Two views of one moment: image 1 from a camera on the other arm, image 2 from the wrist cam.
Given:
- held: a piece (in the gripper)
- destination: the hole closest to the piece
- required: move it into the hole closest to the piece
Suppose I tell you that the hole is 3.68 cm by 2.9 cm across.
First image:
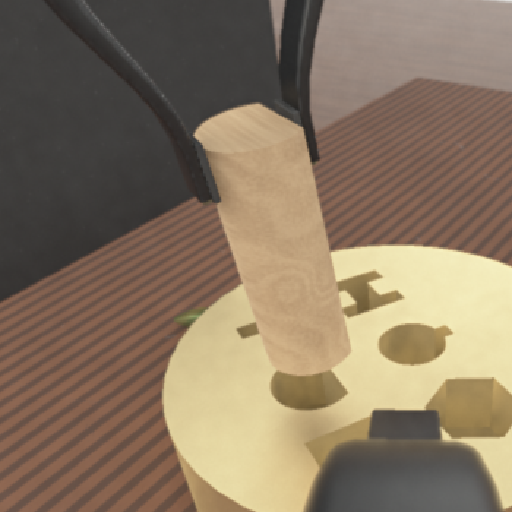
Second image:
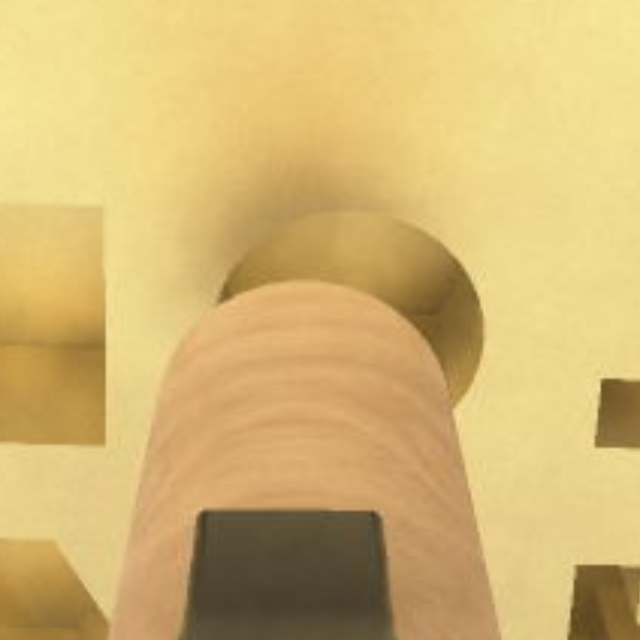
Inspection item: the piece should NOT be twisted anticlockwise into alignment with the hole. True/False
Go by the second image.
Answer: True
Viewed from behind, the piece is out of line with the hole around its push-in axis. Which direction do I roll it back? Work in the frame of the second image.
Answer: Clockwise
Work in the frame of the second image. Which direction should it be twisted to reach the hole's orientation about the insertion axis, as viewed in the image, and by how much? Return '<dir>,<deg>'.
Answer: clockwise,6
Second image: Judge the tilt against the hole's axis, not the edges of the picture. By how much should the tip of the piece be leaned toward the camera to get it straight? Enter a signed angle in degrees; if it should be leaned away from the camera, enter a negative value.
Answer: 6°
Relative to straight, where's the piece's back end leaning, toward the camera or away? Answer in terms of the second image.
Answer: It's leaning toward the camera.
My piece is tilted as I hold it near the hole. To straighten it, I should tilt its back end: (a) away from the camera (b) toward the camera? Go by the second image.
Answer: a
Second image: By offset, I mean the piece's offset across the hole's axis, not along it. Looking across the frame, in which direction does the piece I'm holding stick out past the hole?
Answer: To the left.
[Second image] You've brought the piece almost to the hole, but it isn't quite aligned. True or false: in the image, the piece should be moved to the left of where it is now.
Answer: False
